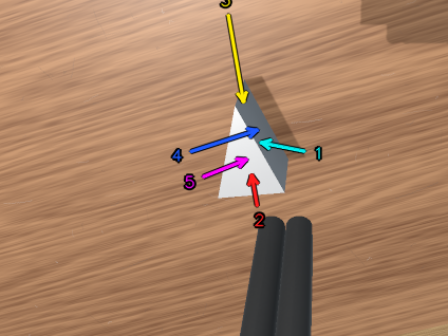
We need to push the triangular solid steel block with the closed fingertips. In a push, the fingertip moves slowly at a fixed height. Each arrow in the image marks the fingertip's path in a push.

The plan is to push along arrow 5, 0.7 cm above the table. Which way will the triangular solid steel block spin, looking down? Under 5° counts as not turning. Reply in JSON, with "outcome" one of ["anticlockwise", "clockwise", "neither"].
{"outcome": "anticlockwise"}
